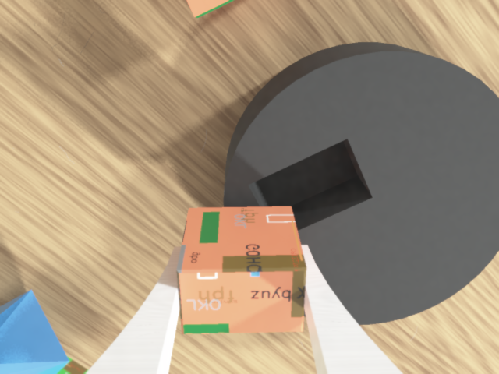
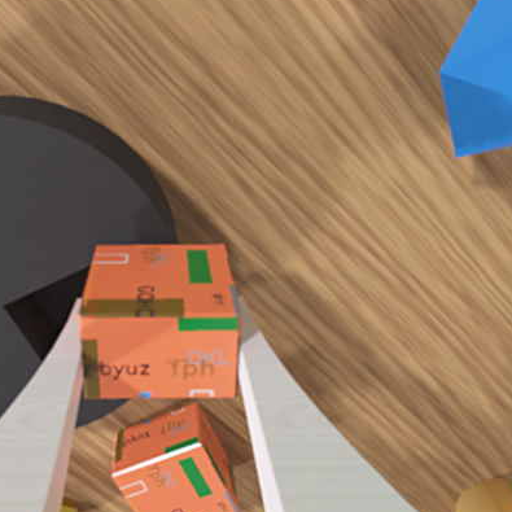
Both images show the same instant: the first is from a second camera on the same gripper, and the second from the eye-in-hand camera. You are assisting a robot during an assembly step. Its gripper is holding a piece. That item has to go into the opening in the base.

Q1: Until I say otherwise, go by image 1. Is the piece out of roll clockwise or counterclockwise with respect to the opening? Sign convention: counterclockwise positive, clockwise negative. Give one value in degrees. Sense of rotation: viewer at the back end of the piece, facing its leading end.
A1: -26
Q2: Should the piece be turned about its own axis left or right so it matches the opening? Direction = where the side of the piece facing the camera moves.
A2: left
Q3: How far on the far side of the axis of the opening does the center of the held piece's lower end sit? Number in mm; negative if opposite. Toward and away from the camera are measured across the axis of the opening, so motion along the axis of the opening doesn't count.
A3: +10.5
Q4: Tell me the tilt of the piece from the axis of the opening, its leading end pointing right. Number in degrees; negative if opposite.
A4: 0
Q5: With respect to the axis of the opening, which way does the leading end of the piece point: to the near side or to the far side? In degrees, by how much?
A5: 1° to the near side
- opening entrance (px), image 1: (311, 191)
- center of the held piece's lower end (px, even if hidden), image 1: (240, 234)
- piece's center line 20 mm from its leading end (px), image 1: (241, 262)
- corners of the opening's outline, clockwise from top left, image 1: (248, 185), (347, 138), (372, 197), (277, 239)
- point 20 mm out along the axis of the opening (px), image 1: (319, 213)
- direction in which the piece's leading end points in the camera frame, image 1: [-0.03, -0.41, 0.91]
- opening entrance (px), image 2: (77, 313)
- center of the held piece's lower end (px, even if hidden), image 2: (161, 280)
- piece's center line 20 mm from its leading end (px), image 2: (160, 311)
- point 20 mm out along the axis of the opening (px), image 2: (69, 346)
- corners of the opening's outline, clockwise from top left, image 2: (2, 305), (112, 254), (151, 320), (45, 366)
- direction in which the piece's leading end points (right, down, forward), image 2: [-0.01, -0.37, 0.93]
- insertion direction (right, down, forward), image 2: [-0.02, -0.38, 0.92]
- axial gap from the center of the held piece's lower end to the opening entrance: 6.3 mm
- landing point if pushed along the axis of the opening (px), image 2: (161, 271)
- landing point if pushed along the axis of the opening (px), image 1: (240, 226)
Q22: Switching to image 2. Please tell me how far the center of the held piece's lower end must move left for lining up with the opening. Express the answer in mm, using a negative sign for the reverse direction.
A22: +26.1
